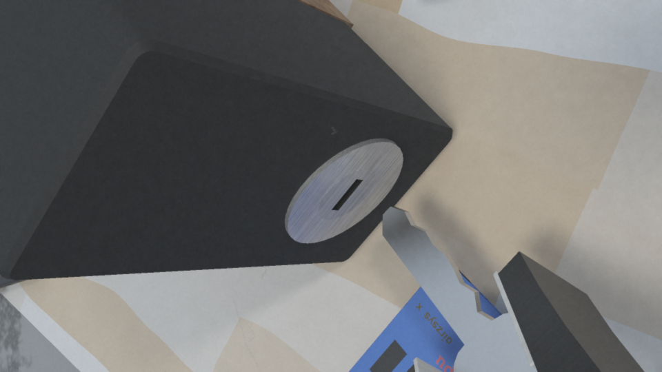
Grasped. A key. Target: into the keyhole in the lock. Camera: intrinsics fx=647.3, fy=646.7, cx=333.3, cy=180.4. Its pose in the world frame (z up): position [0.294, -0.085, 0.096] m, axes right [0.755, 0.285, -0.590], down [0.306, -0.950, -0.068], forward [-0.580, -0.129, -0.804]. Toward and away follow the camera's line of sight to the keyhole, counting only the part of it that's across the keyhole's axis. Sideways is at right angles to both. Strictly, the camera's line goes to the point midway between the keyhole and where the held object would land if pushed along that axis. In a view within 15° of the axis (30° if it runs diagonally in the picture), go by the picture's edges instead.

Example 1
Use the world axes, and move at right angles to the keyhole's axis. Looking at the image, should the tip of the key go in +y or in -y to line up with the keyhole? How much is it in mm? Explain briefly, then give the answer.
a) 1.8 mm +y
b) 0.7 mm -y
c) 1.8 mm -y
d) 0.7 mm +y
Move right ≈ -4.5 mm, along [0.39, 0.83, -0.39]
Move away from the camera ≈ -5.5 mm, along [-0.17, -0.36, -0.92]
y: -4.5 × 0.83 + -5.5 × -0.36 = -1.8 mm
Answer: c

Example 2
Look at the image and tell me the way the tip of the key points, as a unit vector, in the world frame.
[-0.88, 0.47, 0.00]

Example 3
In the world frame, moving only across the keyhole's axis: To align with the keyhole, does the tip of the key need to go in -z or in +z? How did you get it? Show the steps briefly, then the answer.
Move right ≈ -4.5 mm, along [0.39, 0.83, -0.39]
Move away from the camera ≈ -5.5 mm, along [-0.17, -0.36, -0.92]
z: -4.5 × -0.39 + -5.5 × -0.92 = 6.8 mm
Answer: +z

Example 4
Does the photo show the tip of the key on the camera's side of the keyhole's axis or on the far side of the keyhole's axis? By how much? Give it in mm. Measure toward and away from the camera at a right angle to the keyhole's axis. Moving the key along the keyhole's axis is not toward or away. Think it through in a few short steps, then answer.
Tip at (389, 210), keyhole at (347, 194)
Gap along the axis ≈ 6.3 mm
Pushed straight in, it lands at (371, 189)
Its miss has a component of 11.5 px away from the camera
Scale that way ≈ 2.1 px/mm
Offset = 11.5 / 2.1 = 5.5 mm
Answer: far side, 5.5 mm

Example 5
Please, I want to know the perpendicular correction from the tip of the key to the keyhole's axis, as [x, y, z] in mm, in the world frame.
[-0.9, -1.8, 6.8]

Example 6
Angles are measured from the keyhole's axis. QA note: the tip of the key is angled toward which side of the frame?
Right

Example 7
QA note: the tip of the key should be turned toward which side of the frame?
Left

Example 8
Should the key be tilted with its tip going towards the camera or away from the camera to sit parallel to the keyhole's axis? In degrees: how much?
away, 1°

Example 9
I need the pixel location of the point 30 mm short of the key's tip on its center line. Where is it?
(481, 330)

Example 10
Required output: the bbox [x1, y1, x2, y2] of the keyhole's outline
[331, 178, 363, 210]

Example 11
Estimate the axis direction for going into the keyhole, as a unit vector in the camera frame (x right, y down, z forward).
[-0.56, -0.68, 0.47]

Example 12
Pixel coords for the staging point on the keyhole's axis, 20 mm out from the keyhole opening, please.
(407, 268)

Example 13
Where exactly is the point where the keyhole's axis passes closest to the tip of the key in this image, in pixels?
(365, 216)

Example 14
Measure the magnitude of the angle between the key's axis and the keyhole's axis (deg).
3°
